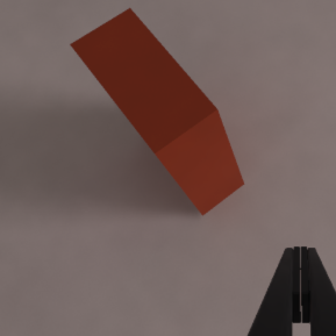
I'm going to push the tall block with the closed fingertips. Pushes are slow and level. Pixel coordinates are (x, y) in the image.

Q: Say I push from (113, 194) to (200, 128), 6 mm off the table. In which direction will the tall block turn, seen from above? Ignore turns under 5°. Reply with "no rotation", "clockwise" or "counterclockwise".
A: clockwise
